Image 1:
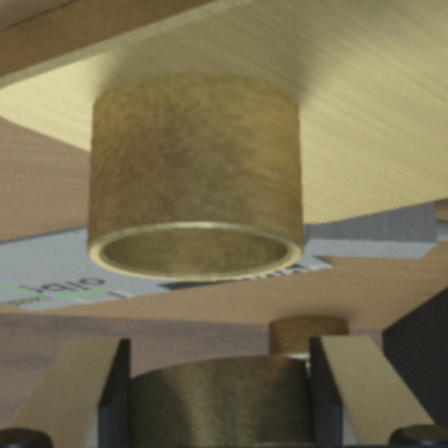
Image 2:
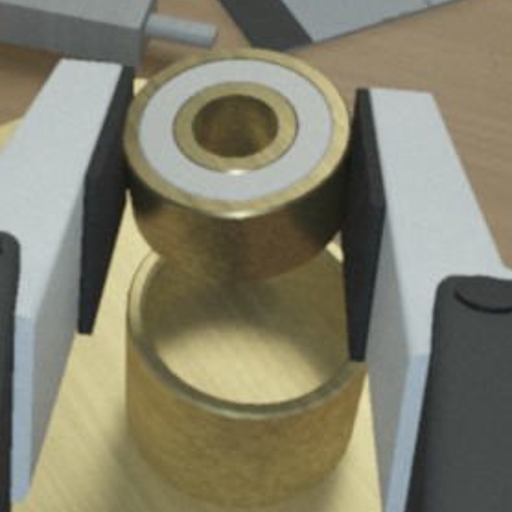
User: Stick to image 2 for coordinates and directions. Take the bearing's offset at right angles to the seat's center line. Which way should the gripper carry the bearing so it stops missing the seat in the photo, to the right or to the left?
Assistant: It should carry it to the right.
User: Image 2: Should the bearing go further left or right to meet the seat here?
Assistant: right
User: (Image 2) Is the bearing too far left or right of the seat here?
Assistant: left
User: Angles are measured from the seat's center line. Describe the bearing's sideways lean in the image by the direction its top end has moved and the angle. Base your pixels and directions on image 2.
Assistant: Left, 6°
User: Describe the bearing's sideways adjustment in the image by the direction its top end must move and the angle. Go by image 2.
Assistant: Right, 6°
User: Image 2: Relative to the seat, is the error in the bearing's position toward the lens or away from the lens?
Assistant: Away from the lens
